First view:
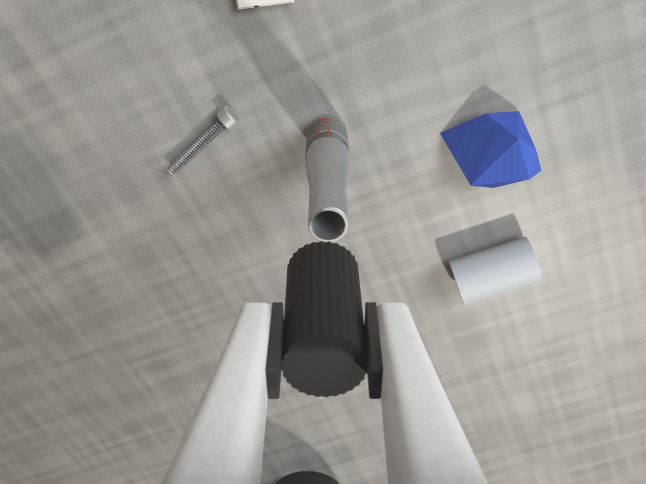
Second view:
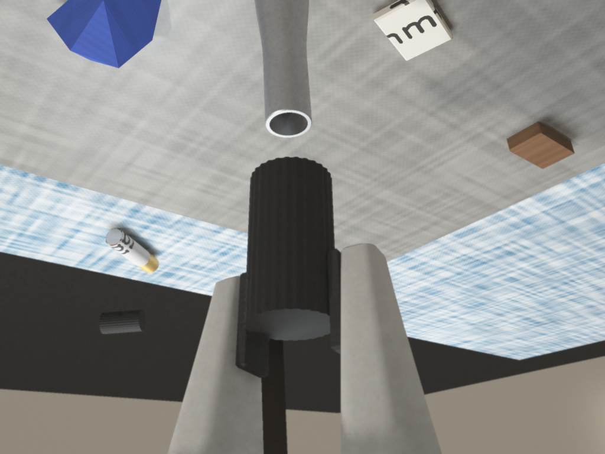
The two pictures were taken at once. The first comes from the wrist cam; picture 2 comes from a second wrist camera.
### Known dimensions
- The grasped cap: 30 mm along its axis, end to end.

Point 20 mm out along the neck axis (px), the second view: (293, 204)
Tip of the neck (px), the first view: (328, 225)
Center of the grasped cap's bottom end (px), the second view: (291, 180)
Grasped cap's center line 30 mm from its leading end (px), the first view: (324, 365)
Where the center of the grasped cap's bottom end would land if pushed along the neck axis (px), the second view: (287, 115)
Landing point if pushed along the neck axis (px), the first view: (322, 235)

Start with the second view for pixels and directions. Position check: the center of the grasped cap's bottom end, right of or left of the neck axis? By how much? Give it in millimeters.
Left, 0.1 mm
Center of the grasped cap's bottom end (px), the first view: (322, 270)
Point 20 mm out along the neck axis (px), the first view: (328, 268)

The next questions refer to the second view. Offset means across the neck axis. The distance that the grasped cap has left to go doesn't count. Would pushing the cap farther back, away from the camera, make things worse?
No

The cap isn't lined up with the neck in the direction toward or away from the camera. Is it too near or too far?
Too near
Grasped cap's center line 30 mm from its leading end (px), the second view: (291, 323)

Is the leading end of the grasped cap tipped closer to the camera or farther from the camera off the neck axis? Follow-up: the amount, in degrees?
Farther, 3.2 degrees

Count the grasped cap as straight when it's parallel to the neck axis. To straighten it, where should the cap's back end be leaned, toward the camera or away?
It should be leaned away from the camera.
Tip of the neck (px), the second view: (288, 124)

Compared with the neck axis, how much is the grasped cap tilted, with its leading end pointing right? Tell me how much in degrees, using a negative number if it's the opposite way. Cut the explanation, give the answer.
2.6
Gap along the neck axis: 16.3 mm

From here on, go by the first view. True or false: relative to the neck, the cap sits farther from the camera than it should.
True

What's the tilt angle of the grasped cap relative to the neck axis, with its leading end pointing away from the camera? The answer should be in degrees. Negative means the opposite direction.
-4.1

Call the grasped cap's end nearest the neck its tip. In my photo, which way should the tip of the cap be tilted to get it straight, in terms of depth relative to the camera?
Away from the camera
